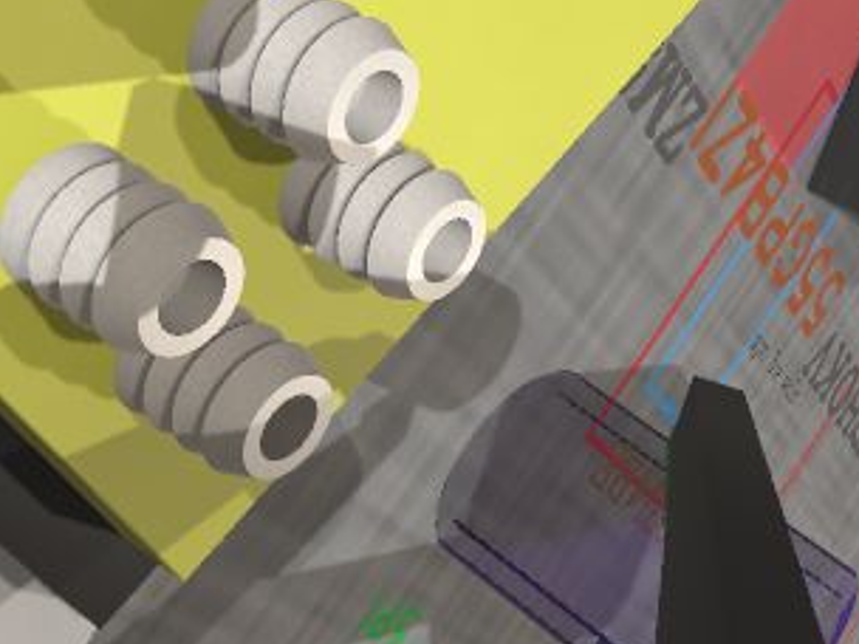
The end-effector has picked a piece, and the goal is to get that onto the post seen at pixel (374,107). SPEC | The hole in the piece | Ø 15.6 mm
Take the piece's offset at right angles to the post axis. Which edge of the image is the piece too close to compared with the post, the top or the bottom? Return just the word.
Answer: bottom
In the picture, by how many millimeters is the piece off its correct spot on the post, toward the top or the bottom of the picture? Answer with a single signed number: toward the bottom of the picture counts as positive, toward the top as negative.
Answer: +22 mm
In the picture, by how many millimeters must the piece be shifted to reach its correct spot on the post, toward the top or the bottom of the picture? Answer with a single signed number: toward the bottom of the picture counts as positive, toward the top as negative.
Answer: -22 mm
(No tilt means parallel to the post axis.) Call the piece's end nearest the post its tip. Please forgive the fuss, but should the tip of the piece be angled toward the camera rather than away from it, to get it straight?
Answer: No
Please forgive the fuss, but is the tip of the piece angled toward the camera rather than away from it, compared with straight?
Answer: Yes
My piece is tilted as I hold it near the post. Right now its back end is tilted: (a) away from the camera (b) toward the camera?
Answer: a
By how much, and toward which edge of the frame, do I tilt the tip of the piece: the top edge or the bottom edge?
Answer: 4° toward the bottom edge
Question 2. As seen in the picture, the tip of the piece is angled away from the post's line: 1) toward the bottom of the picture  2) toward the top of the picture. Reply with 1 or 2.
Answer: 2
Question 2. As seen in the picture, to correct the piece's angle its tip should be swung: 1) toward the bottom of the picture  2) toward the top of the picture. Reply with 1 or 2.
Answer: 1
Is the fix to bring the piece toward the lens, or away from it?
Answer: Toward the lens, 12 mm.
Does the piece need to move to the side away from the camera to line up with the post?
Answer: No
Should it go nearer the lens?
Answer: Yes
